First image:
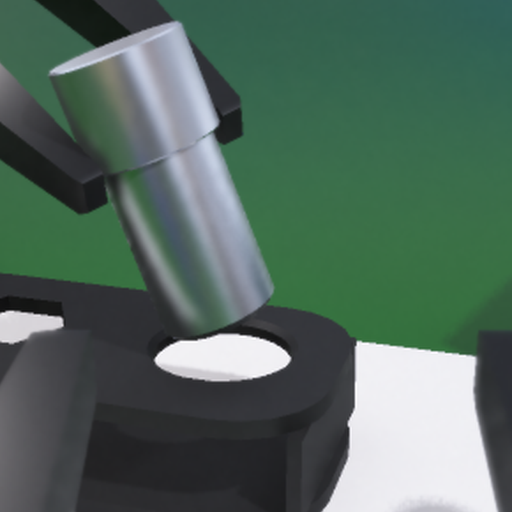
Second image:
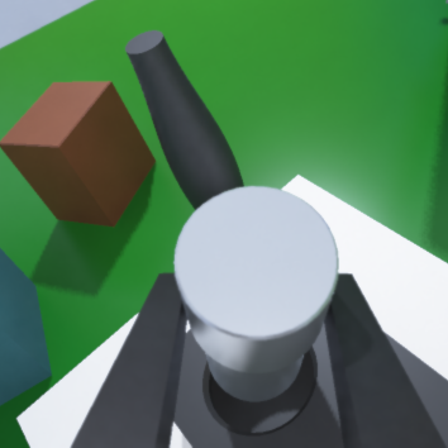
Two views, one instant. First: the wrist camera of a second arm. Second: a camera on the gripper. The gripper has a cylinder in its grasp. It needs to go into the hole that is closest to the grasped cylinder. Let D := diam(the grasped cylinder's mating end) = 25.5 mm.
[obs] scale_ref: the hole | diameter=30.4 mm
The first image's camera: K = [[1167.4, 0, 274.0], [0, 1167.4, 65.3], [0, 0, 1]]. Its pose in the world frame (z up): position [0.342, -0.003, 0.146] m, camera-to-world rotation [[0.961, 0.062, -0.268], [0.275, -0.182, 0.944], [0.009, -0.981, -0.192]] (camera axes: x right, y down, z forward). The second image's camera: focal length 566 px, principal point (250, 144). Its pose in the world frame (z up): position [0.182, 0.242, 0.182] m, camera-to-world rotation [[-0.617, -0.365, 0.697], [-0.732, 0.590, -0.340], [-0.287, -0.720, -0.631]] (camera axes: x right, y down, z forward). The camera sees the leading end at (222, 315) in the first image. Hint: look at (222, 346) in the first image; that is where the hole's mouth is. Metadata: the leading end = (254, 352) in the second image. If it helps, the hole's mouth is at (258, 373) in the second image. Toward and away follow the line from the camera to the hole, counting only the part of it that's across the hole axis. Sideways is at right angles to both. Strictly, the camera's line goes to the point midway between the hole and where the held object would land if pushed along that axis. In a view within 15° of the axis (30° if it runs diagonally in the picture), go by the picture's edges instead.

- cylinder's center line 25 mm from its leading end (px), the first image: (180, 210)
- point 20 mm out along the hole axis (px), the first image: (223, 260)
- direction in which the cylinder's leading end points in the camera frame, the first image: [0.35, 0.92, 0.14]
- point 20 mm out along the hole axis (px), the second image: (237, 336)
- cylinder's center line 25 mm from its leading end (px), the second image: (255, 322)
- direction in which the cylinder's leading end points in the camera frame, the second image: [0.00, 0.58, 0.82]
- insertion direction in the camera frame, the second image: [0.29, 0.72, 0.63]
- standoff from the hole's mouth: 8.2 mm
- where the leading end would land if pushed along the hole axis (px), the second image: (263, 366)
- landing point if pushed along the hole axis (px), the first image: (222, 350)

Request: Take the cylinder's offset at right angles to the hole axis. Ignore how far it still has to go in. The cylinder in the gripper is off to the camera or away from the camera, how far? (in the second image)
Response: Away from the camera, 0.9 mm.

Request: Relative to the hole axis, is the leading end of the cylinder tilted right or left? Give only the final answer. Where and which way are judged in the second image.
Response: left

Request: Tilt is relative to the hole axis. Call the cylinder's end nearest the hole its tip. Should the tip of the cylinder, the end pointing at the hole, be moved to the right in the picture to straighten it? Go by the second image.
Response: Yes

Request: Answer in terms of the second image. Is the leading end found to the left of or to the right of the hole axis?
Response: right

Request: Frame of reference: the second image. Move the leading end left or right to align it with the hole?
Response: left

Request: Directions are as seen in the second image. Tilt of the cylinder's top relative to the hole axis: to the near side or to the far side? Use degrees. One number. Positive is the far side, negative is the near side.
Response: -20

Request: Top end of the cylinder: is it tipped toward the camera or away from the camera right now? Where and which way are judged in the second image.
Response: toward

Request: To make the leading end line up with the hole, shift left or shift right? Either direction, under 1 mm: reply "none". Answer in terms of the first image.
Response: none

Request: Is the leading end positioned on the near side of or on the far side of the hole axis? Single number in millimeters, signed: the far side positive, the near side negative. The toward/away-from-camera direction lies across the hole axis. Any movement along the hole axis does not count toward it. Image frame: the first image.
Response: -2.1

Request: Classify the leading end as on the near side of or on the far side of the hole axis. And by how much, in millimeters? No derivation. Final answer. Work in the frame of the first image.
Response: near side, 2.1 mm
